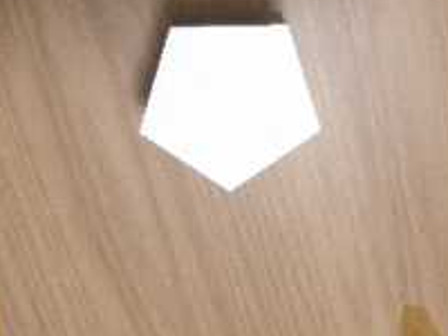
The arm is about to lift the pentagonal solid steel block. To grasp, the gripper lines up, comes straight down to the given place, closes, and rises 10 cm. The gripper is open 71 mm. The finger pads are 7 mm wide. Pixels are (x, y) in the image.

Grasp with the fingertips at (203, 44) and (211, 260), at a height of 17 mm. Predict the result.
A finger hits the pentagonal solid steel block on the way in.
